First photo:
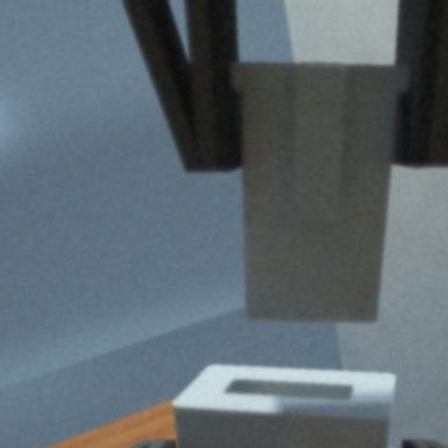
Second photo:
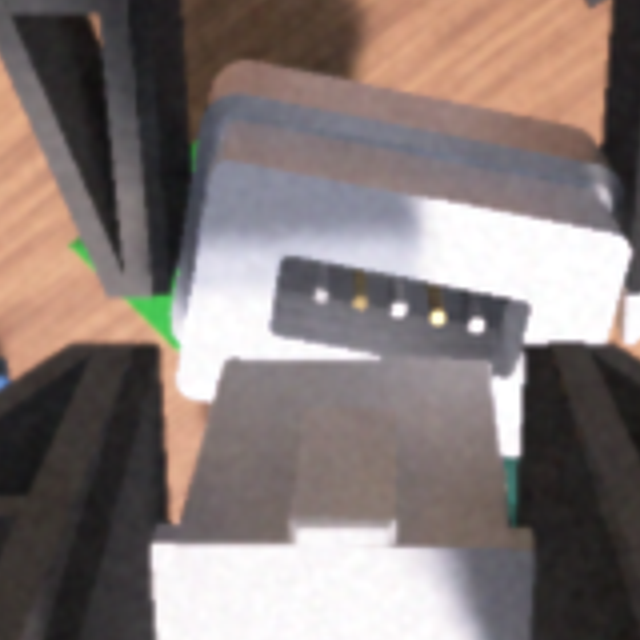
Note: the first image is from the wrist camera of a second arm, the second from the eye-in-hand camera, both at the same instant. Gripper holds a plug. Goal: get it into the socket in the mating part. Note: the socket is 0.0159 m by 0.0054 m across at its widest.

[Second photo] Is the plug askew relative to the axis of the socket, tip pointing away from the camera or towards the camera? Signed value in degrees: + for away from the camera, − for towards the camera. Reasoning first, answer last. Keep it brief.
If it were straight, the plug would be seen about 22° from end-on
It's seen about 22° from end-on
Its back end leans 22 - 22 = 0°
Final answer: 0

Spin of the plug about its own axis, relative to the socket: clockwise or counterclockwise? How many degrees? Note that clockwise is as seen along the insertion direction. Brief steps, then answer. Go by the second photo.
Across its tip, its midline runs from (223, 395) to (490, 398)
Matched to the socket, that would run from (224, 371) to (486, 422)
So it's rolled about 11° counterclockwise
Final answer: Counterclockwise, 11°

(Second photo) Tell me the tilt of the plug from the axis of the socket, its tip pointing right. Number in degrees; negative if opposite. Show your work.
Tip at (356, 396)
20 mm back along its center line: (345, 557)
If it were straight, that would be at (360, 554)
The difference has a component of 15.1 px left
At about 21.13 px/mm, that's 15.1 / 21.13 = 0.7 mm
Its back end leans asin(0.7 / 20) = 2° that way, so its tip points right
Final answer: 2

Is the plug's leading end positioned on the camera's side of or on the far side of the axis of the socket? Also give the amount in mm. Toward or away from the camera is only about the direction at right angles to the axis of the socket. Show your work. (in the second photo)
The second photo: tip at (356, 396), socket at (399, 318)
The first photo: tip at (310, 317), socket at (288, 389)
Let g be the gap along the axis, d the offset away from the second photo's camera, and s the offset to the right in the second photo
s ≈ -2.9 mm
In the second photo it looks 4.2 mm out along the axis: 0.33 g + 0.94 d + 0.04 s = 4.2
In the first photo it looks 8.4 mm out along the axis: 0.94 g + 0.35 d - 0.02 s = 8.4
Solving: g = 8.2 mm, d = 1.7 mm
Final answer: Far side, 1.7 mm

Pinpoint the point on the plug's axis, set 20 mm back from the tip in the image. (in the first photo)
(317, 118)

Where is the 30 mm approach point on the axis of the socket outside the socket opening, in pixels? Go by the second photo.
(421, 534)

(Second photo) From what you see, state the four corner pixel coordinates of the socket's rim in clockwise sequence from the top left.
(281, 253), (534, 301), (514, 381), (266, 335)

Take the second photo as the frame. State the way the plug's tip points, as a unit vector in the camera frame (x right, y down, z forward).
[0.02, -0.47, 0.88]

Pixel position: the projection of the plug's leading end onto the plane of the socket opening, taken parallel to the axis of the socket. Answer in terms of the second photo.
(355, 347)

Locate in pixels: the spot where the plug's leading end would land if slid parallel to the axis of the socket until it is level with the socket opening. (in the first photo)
(310, 383)
